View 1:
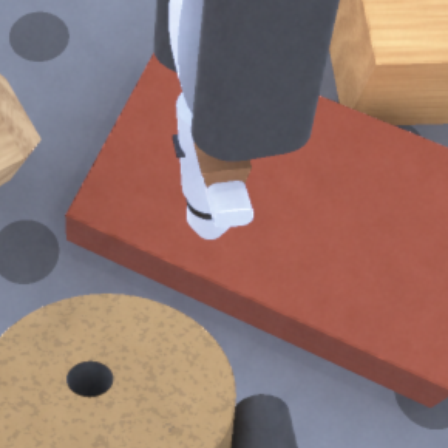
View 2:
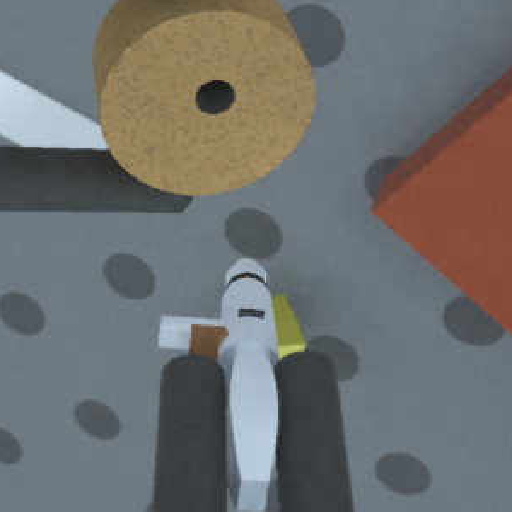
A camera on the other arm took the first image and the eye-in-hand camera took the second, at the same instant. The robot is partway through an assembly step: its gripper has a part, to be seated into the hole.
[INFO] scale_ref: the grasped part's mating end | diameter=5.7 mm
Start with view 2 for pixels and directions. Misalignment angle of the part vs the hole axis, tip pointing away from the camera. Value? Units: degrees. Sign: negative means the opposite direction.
+8

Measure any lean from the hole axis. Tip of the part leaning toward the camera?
No

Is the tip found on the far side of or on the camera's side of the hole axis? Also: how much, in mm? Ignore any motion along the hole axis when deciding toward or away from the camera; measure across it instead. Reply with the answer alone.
Far side, 15.1 mm

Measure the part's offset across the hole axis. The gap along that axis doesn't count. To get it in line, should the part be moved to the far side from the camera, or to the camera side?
To the camera side, 15.1 mm.

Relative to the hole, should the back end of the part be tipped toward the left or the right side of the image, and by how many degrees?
Toward the right side, 8 degrees
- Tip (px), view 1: x=209, y=228
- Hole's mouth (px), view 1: x=89, y=378
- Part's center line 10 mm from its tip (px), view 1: x=211, y=172
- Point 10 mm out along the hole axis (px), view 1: x=89, y=323
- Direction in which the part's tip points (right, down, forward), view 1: [0.06, 0.73, 0.68]
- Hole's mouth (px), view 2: x=215, y=97
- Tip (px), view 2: x=246, y=267
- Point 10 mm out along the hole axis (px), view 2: x=226, y=133
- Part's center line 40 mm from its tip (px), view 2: x=252, y=490
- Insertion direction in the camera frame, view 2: [-0.20, -0.52, 0.83]
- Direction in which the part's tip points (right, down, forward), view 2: [-0.03, -0.45, 0.89]
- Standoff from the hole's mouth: 22.0 mm
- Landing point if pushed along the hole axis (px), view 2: x=220, y=176
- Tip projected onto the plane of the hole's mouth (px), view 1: x=200, y=356
